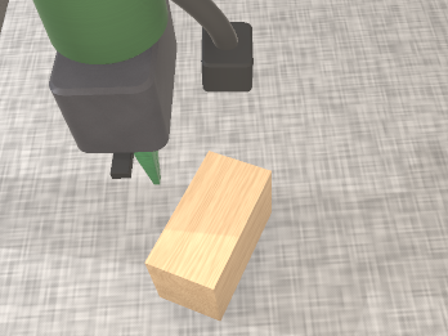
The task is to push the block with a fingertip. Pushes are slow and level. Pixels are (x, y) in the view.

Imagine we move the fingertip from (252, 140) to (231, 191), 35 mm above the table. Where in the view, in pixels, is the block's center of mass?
(214, 235)

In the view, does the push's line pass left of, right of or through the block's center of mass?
Through it

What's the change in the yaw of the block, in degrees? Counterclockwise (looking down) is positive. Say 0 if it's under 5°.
0
